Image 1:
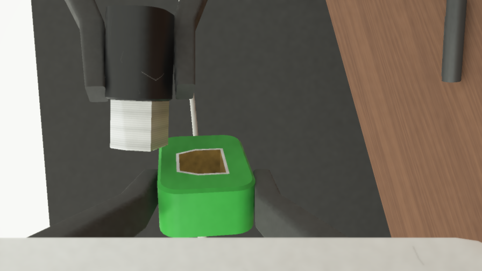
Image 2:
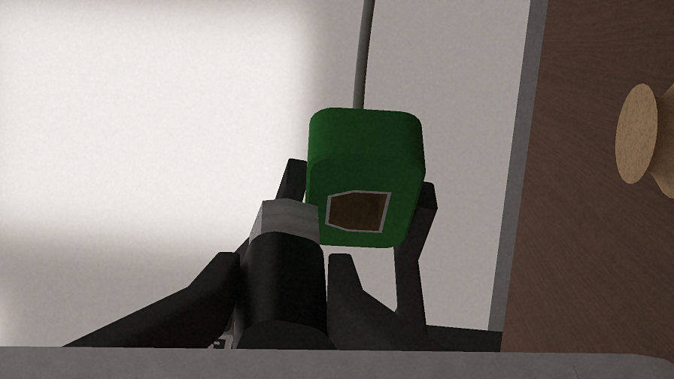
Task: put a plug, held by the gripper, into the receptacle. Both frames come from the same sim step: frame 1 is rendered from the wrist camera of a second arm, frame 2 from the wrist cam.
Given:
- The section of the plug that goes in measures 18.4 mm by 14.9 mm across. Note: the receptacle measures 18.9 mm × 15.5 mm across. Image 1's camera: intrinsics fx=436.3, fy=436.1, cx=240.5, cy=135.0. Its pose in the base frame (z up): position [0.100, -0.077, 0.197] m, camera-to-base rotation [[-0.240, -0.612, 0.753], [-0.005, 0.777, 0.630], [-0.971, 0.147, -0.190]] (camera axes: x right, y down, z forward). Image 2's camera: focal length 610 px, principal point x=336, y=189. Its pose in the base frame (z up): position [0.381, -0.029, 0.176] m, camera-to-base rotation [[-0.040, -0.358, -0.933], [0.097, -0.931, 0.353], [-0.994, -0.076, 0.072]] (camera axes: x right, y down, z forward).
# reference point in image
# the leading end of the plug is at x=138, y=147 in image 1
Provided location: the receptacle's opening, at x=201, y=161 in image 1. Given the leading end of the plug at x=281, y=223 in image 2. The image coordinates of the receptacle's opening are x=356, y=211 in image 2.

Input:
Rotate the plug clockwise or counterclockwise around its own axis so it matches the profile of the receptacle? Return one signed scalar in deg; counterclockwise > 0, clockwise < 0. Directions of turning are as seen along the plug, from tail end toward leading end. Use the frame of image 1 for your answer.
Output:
17
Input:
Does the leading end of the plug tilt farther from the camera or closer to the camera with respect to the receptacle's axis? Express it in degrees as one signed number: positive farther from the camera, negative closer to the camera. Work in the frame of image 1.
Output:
-16
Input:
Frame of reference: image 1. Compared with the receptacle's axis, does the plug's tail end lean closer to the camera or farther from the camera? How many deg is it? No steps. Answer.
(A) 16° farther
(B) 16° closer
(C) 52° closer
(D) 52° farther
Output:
A
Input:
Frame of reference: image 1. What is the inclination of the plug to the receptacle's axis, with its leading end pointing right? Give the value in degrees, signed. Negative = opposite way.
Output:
-4
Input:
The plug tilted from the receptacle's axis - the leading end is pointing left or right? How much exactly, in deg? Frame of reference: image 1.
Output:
left, 4°
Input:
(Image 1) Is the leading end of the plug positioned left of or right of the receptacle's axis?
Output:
left
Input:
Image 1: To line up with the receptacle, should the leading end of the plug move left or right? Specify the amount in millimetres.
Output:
right, 21 mm
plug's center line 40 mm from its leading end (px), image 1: x=141, y=28
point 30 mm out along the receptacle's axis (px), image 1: x=200, y=78
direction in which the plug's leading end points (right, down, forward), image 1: [-0.04, 0.99, 0.10]
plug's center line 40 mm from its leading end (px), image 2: x=280, y=335
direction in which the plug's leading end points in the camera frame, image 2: [-0.06, -0.60, 0.80]
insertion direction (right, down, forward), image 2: [0.02, -0.80, 0.60]
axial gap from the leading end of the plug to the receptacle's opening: 6 mm
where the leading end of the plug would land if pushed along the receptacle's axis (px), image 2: x=283, y=206
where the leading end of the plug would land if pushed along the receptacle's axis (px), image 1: x=139, y=162
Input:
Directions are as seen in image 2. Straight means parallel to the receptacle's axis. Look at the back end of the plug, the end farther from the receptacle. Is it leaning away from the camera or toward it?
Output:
Toward it
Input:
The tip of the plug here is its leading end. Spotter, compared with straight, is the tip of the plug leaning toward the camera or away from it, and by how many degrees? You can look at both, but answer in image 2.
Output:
Away from the camera, 16°
